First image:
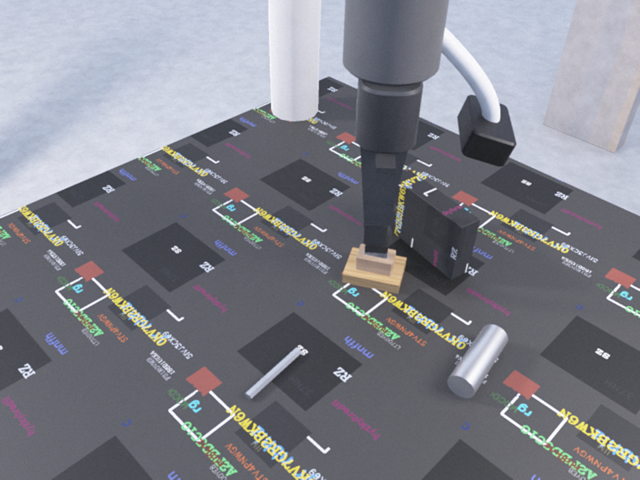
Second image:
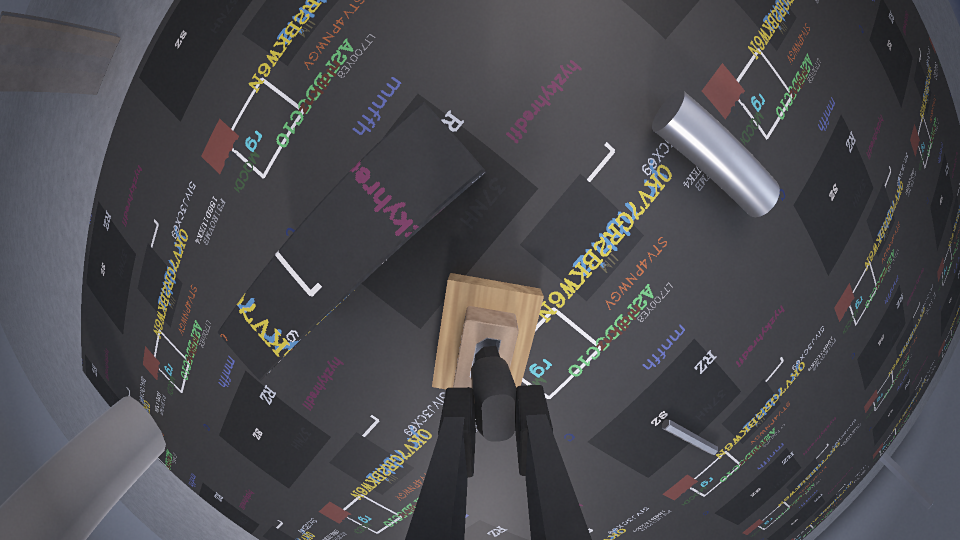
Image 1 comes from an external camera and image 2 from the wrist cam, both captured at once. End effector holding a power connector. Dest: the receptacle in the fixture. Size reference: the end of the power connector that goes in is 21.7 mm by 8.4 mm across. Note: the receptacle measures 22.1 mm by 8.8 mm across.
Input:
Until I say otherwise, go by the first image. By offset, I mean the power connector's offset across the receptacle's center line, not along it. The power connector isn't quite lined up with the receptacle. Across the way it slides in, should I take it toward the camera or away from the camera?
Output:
away
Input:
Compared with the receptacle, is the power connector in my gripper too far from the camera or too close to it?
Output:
It's too close to the camera.
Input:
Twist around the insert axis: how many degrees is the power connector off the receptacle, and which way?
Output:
12°, counterclockwise
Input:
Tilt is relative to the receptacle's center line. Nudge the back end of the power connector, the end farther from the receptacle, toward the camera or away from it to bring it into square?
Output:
Away from it
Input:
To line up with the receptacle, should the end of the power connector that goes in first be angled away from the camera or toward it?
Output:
toward
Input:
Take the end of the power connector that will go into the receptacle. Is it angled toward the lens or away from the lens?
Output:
Away from the lens
